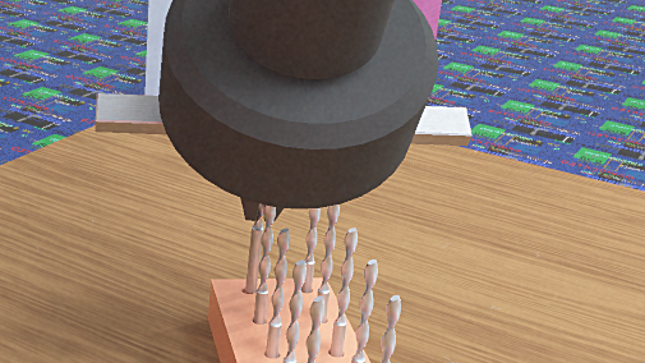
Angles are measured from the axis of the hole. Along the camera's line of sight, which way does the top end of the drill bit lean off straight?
Toward the camera
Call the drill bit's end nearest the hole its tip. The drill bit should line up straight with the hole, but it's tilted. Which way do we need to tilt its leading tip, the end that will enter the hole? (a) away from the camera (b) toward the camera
b
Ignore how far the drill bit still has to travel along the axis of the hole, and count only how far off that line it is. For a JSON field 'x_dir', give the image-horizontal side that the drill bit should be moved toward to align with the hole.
left
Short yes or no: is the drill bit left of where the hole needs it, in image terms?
No
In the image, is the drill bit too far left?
No
